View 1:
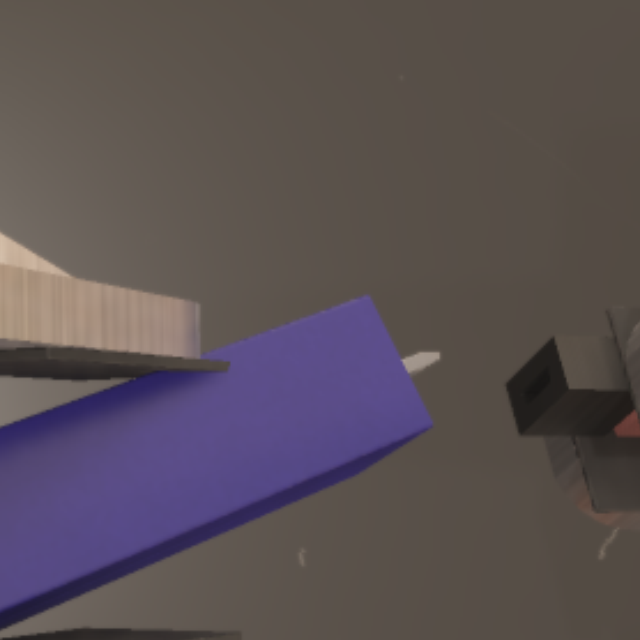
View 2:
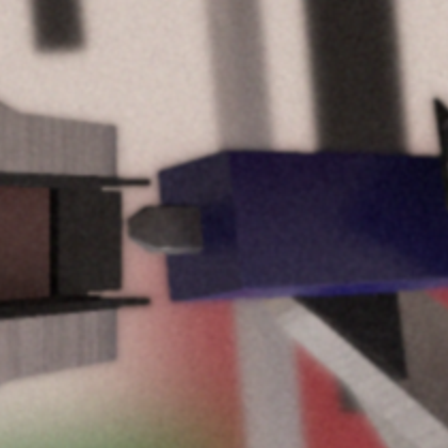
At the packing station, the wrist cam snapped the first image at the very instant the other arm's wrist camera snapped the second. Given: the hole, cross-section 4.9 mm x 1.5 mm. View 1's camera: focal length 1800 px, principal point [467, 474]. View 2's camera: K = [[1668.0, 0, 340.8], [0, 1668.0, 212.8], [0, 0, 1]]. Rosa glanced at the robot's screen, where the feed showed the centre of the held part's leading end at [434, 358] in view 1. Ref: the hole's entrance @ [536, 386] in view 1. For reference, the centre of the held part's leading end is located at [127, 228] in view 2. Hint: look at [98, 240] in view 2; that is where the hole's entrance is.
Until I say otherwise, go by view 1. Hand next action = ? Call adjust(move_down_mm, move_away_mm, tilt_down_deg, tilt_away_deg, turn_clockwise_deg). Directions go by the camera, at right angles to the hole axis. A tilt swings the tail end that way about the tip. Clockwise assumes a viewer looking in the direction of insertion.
adjust(2.2, -2.3, -18, 10, -9)
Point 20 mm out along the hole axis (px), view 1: [322, 384]
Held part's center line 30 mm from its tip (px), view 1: [131, 479]
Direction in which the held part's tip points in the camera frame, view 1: [0.73, -0.33, 0.60]
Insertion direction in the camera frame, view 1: [0.86, -0.02, 0.51]
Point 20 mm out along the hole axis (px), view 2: [221, 238]
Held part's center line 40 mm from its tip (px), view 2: [438, 223]
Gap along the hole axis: 8.6 mm
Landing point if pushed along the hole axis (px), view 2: [69, 229]
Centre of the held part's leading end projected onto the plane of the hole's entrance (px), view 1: [521, 360]

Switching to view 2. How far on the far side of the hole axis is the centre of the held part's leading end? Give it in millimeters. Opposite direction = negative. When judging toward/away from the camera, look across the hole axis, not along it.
3.0
